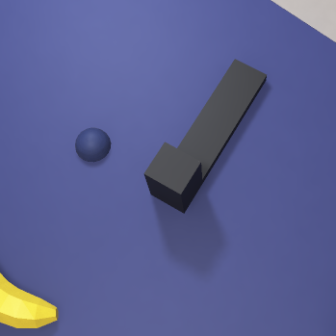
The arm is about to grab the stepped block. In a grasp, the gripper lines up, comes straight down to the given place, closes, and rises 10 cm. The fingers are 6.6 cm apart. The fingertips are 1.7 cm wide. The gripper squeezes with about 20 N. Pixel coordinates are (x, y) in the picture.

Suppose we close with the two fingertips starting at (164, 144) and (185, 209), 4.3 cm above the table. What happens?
It's held firmly, and lifts cleanly.
